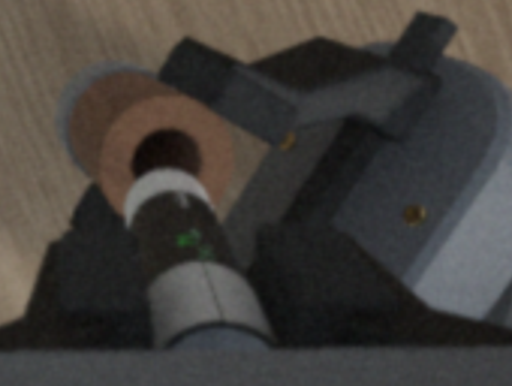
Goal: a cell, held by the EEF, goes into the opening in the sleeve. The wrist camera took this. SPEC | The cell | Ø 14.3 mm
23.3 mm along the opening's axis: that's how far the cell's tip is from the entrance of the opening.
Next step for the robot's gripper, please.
Swing the cell's back end 10.9° right and 3.2° up in the image, pivoting on its leading end. Shift the cell 7.4 mm right and 1.5 mm up in the image. Then guide it straight in.
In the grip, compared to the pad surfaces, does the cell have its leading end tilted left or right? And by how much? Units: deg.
0.0°
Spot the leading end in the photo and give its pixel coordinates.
(166,208)
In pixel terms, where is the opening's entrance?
(166,163)
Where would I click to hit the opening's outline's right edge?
(201,162)
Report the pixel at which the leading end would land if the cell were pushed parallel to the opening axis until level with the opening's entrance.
(131,171)
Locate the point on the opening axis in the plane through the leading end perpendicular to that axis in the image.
(208,198)
